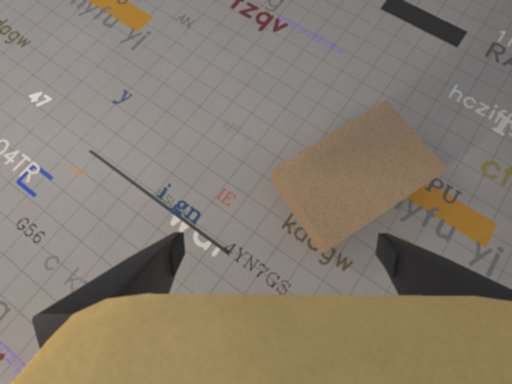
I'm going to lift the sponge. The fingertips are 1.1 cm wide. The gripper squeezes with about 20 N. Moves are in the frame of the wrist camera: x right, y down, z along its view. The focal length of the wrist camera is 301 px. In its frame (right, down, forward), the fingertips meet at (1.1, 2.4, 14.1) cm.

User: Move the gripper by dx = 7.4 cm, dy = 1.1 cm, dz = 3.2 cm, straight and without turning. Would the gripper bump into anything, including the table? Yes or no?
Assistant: No
